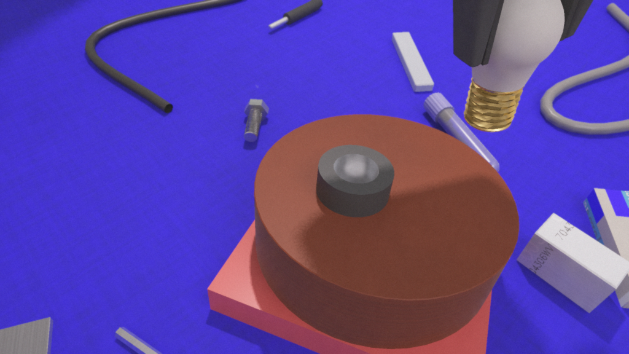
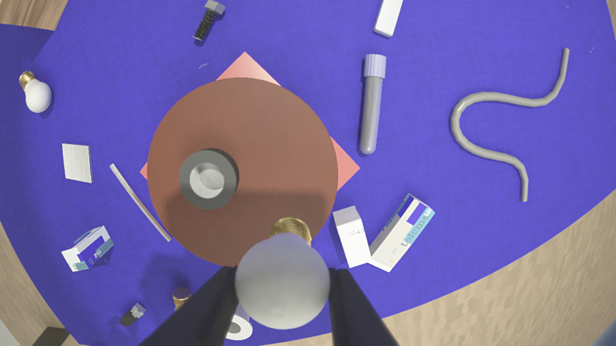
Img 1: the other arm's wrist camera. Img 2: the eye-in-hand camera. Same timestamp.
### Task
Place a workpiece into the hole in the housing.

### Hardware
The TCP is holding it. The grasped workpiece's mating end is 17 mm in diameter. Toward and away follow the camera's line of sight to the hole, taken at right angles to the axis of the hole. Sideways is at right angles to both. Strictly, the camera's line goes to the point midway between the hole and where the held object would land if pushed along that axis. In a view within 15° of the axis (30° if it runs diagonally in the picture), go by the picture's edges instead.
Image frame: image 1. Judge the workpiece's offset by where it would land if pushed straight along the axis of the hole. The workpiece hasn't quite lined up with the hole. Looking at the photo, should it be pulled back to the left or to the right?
It should be pulled back to the left.
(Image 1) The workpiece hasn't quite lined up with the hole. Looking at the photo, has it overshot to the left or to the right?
It has overshot to the right.
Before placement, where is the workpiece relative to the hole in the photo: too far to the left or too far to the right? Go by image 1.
It's too far to the right.
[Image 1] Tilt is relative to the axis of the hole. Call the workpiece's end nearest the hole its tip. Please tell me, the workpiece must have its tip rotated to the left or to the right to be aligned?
To the left.
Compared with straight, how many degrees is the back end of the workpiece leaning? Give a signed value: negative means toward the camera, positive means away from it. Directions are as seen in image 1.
-5°
